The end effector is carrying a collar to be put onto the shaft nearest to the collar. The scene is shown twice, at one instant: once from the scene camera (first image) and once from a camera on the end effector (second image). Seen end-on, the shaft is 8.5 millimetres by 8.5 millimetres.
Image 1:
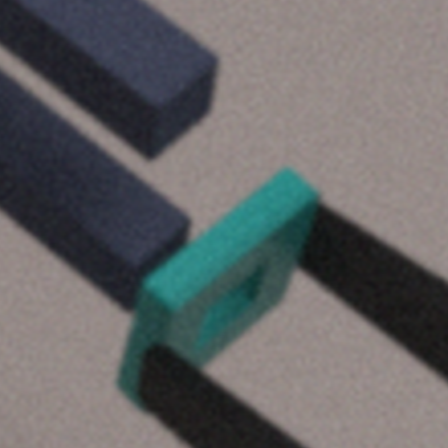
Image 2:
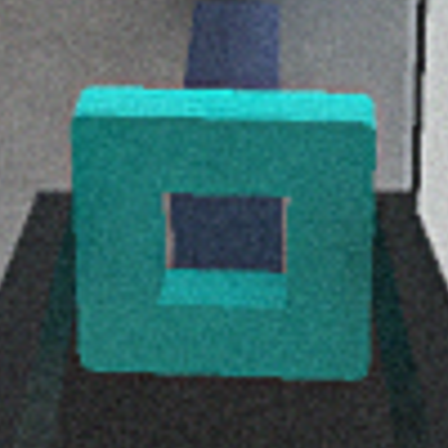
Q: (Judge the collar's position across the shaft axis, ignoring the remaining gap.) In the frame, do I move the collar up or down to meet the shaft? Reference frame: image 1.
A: down

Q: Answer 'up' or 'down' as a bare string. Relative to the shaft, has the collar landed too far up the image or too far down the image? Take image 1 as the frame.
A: up

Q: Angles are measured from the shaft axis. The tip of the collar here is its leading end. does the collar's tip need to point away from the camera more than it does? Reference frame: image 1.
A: yes

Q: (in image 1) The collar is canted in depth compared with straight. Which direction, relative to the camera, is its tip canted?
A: Toward the camera

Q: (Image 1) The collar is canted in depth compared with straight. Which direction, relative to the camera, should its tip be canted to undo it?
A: Away from the camera

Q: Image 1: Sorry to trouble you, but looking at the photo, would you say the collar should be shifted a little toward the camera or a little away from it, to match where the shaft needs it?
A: away

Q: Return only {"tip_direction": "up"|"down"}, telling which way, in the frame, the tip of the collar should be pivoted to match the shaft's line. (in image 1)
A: {"tip_direction": "down"}
